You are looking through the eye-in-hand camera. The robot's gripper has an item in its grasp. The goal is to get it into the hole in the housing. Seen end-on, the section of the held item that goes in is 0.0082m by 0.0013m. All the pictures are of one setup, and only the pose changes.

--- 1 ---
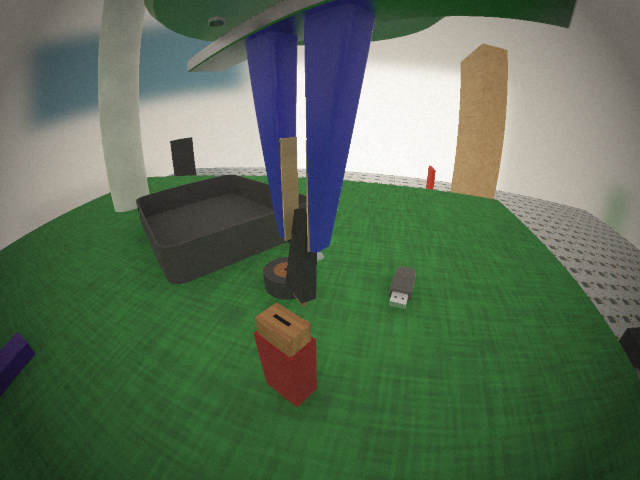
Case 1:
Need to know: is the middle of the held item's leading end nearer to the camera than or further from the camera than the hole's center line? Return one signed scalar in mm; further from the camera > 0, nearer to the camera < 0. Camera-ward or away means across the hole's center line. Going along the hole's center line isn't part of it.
1
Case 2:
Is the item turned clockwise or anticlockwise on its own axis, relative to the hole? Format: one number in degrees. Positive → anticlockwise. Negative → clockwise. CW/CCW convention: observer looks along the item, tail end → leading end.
-20
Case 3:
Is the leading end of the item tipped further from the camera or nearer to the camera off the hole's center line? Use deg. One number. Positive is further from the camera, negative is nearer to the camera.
3

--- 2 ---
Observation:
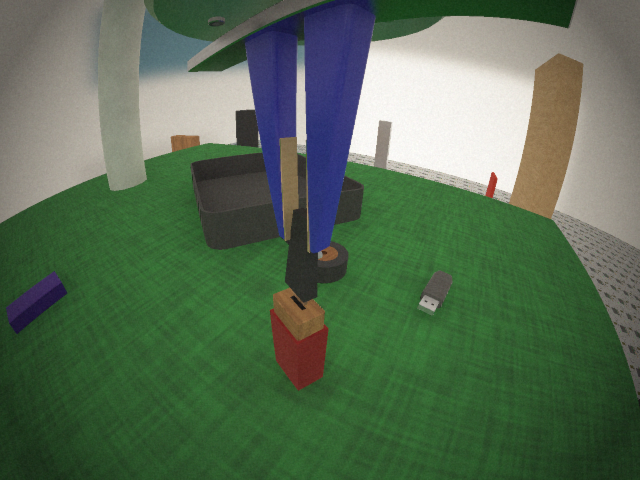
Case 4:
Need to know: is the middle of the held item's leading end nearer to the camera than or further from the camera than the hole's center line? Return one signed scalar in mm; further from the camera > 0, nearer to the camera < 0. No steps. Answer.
-1
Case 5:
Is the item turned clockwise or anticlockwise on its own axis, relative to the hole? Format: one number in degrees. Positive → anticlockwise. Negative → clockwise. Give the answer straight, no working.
0

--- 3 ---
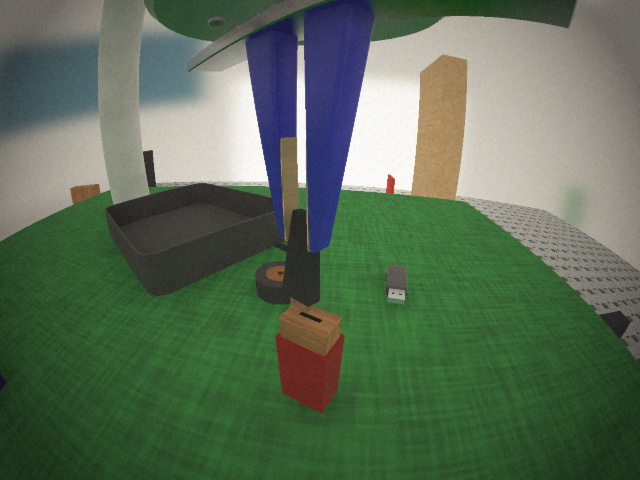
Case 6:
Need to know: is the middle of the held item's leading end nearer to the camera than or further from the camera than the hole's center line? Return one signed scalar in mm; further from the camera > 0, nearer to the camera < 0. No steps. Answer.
2
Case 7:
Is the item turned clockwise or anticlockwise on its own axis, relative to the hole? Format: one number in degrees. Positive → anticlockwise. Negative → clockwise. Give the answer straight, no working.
-10
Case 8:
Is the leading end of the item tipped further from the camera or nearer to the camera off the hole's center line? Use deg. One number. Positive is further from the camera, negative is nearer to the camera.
-5

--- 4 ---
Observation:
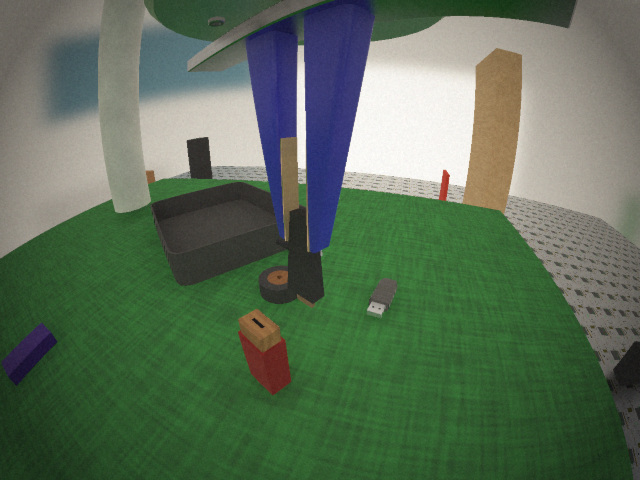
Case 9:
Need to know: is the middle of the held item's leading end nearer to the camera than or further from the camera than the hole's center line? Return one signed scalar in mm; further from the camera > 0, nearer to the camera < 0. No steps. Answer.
-21
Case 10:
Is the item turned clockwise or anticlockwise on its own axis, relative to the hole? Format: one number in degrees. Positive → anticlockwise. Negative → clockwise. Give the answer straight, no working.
0
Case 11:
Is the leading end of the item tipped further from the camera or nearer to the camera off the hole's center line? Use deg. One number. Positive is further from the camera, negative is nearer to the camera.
0

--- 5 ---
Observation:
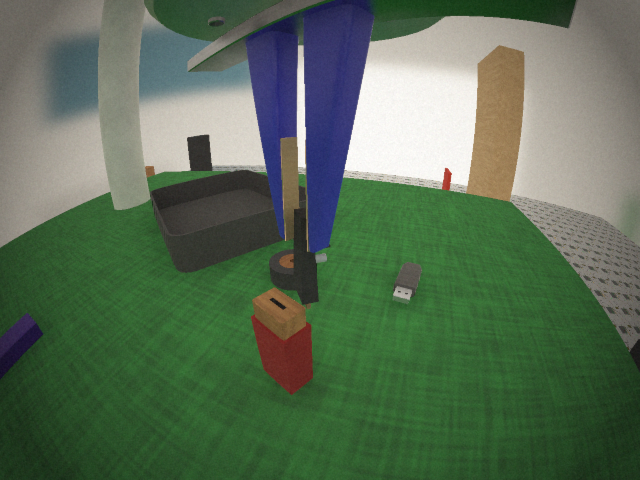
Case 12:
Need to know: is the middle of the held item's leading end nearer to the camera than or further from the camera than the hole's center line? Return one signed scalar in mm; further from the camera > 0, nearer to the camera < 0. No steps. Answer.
-5
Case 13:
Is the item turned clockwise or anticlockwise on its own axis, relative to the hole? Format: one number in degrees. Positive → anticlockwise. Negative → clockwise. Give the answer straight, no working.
-29
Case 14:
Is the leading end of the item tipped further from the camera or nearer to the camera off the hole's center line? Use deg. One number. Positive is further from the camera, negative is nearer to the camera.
0

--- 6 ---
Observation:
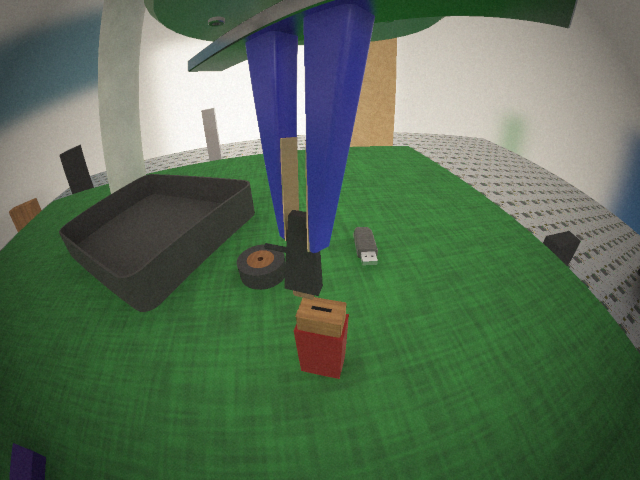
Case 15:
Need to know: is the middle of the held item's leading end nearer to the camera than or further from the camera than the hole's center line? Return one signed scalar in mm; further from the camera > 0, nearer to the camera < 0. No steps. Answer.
-3
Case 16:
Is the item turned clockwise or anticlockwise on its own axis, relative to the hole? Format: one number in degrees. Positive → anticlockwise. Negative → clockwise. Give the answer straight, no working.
-1
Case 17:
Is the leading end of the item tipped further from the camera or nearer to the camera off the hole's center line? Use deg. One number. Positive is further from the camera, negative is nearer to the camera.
-1

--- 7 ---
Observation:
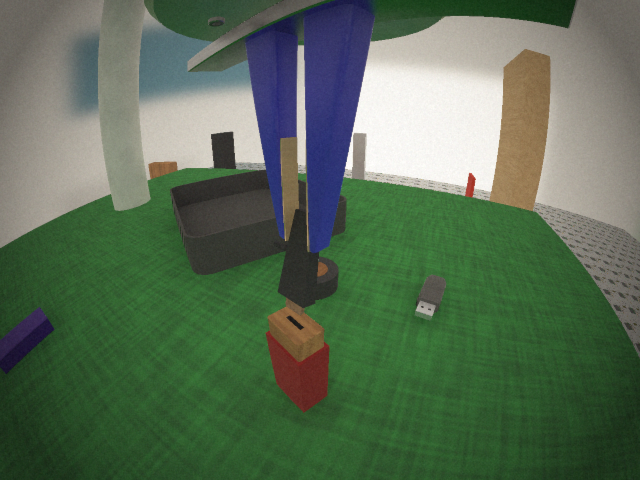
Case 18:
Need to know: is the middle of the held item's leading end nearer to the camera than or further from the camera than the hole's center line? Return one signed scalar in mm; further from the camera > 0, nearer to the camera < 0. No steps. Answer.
0
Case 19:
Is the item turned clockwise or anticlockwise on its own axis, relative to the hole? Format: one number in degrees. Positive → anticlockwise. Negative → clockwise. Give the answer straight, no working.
5
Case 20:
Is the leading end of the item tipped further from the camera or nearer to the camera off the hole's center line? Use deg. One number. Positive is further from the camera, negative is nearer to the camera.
-11
